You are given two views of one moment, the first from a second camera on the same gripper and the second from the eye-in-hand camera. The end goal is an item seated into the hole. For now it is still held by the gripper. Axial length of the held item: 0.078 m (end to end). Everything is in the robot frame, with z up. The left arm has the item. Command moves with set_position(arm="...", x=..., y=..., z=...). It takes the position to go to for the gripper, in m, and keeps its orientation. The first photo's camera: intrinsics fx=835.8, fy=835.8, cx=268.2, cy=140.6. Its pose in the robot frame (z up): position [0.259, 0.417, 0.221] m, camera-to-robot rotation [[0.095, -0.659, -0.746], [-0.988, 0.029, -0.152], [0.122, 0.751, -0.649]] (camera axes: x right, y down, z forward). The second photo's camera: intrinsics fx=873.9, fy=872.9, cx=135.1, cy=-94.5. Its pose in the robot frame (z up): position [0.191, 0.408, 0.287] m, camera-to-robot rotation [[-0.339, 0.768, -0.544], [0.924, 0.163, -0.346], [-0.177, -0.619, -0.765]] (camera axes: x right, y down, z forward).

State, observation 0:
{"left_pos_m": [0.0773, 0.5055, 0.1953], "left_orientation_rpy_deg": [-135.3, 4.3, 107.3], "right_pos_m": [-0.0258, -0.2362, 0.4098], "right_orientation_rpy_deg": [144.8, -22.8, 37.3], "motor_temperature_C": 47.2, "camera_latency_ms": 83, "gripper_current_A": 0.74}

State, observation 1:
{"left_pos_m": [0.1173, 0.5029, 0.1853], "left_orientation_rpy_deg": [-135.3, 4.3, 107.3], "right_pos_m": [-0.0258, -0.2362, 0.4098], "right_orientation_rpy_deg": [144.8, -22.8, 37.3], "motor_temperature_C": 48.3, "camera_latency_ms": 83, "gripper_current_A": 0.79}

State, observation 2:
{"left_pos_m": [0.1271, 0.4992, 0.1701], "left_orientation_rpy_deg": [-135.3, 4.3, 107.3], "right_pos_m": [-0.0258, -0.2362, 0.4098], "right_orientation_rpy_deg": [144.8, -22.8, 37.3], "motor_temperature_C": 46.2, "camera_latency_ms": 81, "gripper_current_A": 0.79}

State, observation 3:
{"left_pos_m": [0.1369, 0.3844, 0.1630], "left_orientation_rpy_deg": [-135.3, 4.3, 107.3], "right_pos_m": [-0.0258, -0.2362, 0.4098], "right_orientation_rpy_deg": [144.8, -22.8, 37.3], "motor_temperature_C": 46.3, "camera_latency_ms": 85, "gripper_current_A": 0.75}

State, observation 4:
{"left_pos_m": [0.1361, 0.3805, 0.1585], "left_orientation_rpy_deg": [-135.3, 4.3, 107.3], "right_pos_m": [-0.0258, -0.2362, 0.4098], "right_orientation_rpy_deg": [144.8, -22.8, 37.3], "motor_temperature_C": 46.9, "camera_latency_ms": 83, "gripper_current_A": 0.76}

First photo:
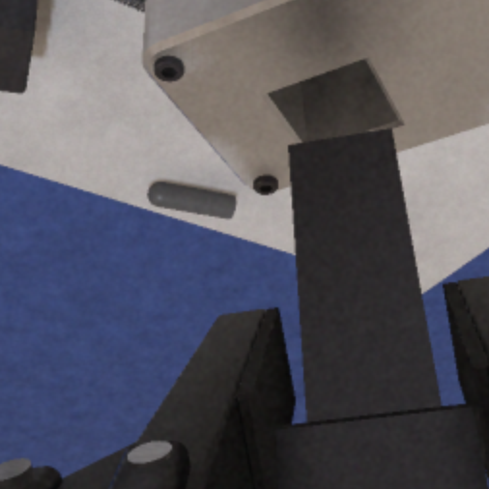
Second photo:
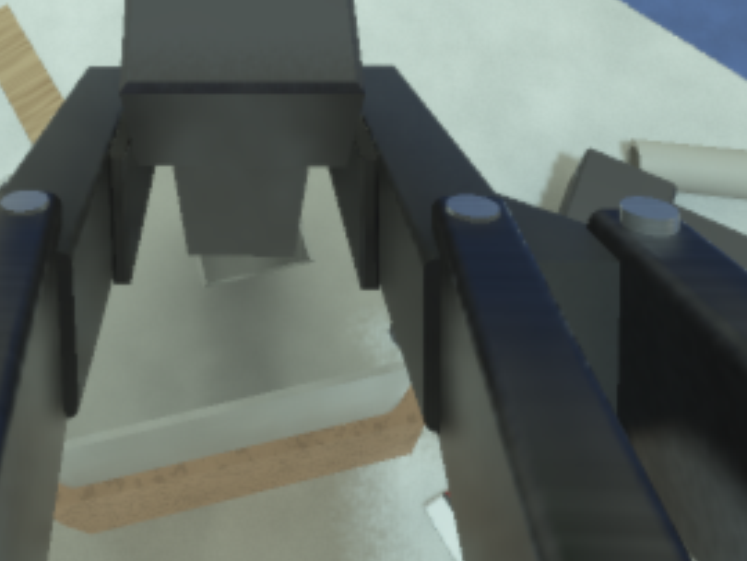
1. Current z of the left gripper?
0.1585
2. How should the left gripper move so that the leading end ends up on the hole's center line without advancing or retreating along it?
set_position(arm="left", x=0.1321, y=0.3802, z=0.1584)
